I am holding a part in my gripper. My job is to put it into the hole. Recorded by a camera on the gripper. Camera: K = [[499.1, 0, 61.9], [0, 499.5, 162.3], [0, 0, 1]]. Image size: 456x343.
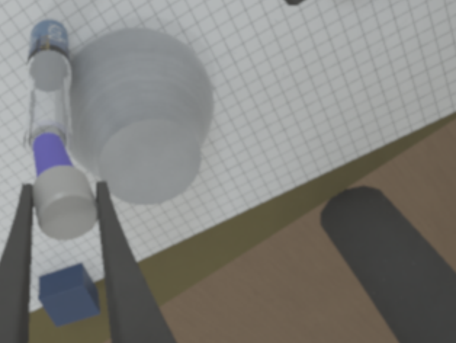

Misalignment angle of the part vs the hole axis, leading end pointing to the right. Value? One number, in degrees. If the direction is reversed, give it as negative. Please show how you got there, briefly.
Leading end at (47, 145)
30 mm back along its center line: (61, 192)
If it were straight, that would be at (46, 193)
The difference has a component of 14.6 px to the right
At about 3.06 px/mm, that's 14.6 / 3.06 = 4.8 mm
Its tail end leans asin(4.8 / 30) = 9° that way, so its leading end points to the left
Answer: -9
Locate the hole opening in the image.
(47, 141)
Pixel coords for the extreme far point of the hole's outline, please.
(47, 158)
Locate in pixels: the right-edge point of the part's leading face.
(62, 144)
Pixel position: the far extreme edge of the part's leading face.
(47, 158)
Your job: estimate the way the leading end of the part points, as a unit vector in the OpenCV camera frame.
[-0.18, -0.54, 0.83]
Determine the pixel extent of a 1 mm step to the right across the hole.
2.6
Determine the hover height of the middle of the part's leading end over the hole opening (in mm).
2.9 mm
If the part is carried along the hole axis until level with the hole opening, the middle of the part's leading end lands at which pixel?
(47, 141)
